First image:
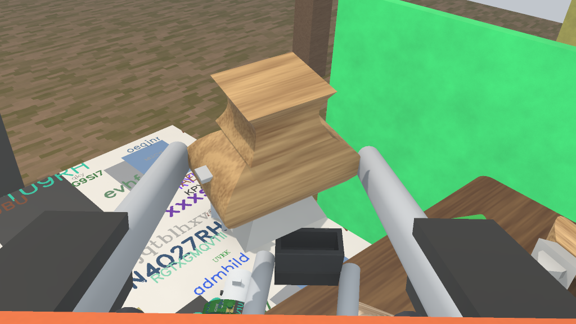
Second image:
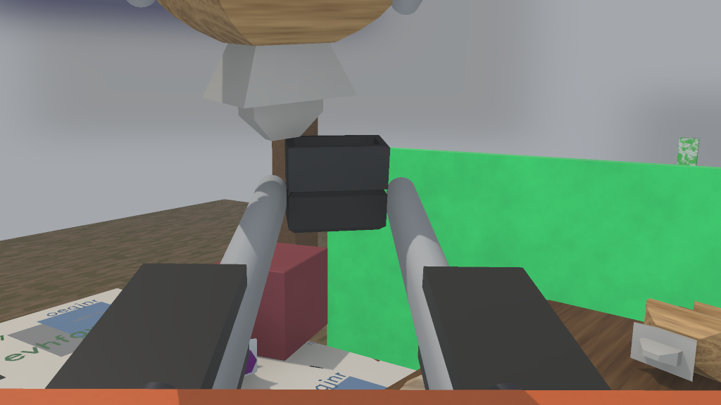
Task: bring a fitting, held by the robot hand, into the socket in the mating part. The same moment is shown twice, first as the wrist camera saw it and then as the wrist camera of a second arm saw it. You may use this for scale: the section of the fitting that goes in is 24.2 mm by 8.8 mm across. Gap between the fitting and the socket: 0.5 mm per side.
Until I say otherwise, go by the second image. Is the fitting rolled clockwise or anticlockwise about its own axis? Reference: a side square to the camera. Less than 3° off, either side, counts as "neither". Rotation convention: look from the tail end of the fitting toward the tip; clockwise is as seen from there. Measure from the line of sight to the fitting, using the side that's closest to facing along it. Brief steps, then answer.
Across its tip, its midline runs from (268, 140) to (296, 135)
Square to the camera, that would run from (265, 138) to (299, 137)
So it's rolled about 33° anticlockwise
So: anticlockwise
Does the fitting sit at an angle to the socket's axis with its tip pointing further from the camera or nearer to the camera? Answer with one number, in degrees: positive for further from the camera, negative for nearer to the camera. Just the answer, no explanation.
-2
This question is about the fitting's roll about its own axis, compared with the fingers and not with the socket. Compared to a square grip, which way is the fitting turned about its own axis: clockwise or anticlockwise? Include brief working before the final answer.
Across its tip, its midline runs from (268, 140) to (296, 135)
Square in the fingers, that would run from (265, 138) to (299, 137)
So it's rolled about 30° anticlockwise
So: anticlockwise
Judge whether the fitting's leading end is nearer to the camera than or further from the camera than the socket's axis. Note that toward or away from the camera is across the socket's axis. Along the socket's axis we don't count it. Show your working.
The second image: tip at (282, 137), socket at (336, 140)
The first image: tip at (273, 233), socket at (309, 240)
Let g be the gap along the axis, d the offset away from the second image's camera, and s the offset to the right in the second image
s ≈ -16.2 mm
In the second image it looks 0.5 mm out along the axis: 0.97 g + 0.25 d + 0.01 s = 0.5
In the first image it looks 1.2 mm out along the axis: 0.58 g + 0.81 d + 0.02 s = 1.2
Solving: g = 0.2 mm, d = 1.7 mm
So: further
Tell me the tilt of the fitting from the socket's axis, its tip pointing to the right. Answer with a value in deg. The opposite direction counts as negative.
2
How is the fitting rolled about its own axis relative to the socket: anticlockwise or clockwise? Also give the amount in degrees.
anticlockwise, 30°
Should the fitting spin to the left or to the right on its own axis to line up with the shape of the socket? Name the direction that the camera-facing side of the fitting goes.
left
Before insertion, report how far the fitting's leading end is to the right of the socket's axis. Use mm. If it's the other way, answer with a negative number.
-16.2
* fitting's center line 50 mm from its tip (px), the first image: (273, 149)
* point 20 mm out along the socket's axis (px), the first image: (312, 212)
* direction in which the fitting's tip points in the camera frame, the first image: [-0.02, 0.73, 0.68]
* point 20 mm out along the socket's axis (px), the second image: (337, 73)
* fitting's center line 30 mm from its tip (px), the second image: (279, 34)
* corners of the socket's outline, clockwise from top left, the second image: (293, 137), (374, 136), (380, 144), (295, 145)
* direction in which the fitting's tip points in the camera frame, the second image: [-0.01, 0.95, 0.32]
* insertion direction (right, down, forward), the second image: [-0.04, 0.94, 0.35]
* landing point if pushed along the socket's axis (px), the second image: (282, 138)
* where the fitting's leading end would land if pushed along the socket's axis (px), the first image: (273, 233)
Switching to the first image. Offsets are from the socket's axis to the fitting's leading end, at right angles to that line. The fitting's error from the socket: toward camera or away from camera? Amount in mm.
Away from camera, 2.4 mm.
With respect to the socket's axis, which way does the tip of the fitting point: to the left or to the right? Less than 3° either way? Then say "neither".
neither
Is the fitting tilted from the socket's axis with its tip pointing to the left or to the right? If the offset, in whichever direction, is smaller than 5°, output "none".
none
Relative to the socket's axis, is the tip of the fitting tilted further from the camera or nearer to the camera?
nearer
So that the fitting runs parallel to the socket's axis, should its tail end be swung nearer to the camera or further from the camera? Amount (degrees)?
nearer, 2°
